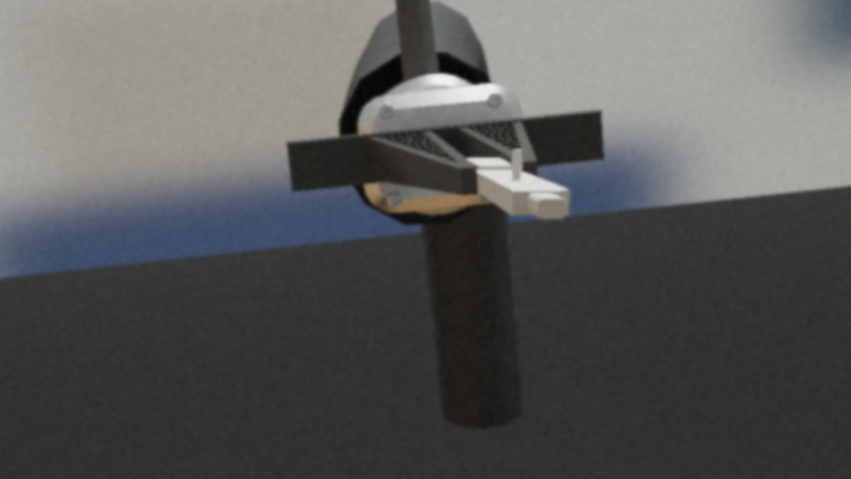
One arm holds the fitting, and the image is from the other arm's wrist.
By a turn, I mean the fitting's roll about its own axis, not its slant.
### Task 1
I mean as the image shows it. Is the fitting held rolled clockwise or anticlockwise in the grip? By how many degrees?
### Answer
clockwise, 6°
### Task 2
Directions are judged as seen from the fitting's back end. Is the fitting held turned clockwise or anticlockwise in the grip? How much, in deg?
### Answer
anticlockwise, 6°
